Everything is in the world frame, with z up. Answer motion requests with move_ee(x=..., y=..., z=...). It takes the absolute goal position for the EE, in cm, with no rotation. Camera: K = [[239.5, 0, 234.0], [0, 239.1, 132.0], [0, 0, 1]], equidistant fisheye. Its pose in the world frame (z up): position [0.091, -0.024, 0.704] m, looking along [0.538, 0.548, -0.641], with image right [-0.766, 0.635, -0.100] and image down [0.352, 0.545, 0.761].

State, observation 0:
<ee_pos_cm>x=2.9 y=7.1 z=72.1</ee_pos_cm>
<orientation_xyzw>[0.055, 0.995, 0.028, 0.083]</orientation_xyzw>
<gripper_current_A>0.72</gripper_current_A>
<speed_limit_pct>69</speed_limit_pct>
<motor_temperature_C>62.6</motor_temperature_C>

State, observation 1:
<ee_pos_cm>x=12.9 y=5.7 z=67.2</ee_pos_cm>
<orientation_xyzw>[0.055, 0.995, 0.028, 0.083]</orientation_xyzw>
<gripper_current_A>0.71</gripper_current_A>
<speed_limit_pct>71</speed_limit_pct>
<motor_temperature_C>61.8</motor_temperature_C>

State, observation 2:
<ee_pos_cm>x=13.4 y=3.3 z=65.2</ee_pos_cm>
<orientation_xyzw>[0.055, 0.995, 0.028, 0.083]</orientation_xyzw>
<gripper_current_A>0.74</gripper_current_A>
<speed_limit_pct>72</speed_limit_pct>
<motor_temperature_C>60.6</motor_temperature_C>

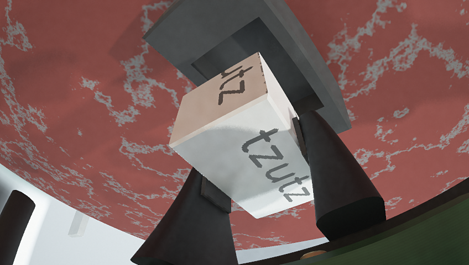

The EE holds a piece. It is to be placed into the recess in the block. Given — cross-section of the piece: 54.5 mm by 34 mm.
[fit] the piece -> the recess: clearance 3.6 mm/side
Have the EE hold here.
move_ee(x=13.4, y=3.3, z=65.2)

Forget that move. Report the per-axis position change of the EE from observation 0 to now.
x=10.5 y=-3.8 z=-6.9

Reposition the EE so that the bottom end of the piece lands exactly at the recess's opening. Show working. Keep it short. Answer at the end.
Now at x=13.4 y=3.3 z=65.2
Move by x=-0.1 y=0.2 z=-2.6
x: 13.4 - 0.1 = 13.3
y: 3.3 + 0.2 = 3.5
z: 65.2 - 2.6 = 62.6
So: move_ee(x=13.3, y=3.5, z=62.6)
